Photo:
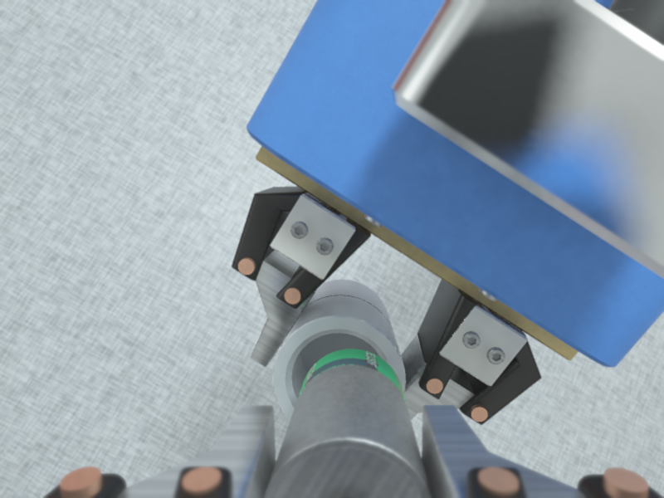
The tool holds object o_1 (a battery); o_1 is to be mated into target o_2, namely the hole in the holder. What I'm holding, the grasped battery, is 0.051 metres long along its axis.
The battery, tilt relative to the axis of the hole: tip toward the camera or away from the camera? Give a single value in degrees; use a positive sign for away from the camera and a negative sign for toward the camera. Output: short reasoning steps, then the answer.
If it were straight, the battery would be seen about 25° from end-on
It's seen about 21° from end-on
Its back end leans 25 - 21 = 4° toward the camera, so its tip points away from the camera
=> 4
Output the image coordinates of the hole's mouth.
[338, 381]
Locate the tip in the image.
[351, 399]
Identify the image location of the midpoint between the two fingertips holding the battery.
[348, 467]
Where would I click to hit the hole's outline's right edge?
[386, 382]
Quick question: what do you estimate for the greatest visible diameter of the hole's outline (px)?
95 px
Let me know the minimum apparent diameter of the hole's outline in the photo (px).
91 px
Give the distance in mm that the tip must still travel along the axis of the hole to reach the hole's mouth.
10.8 mm
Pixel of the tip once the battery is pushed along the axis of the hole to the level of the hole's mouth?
[351, 381]
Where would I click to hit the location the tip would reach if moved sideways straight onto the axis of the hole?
[337, 398]
